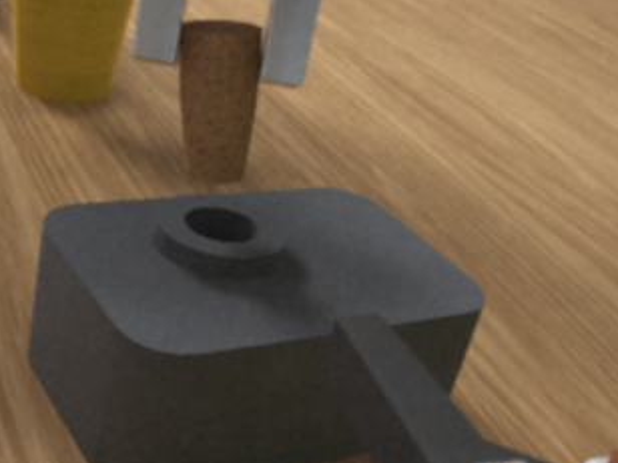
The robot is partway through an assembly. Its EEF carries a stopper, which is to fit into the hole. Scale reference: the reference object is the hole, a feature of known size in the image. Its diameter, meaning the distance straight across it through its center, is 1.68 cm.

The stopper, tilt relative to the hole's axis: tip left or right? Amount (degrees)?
Right, 8°

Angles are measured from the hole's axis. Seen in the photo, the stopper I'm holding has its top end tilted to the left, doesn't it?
Yes
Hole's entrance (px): (221, 224)
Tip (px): (215, 175)
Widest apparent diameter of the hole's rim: 76 px
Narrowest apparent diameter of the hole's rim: 33 px
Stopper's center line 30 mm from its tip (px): (220, 37)
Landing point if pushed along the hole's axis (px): (206, 221)
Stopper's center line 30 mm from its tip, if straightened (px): (239, 42)
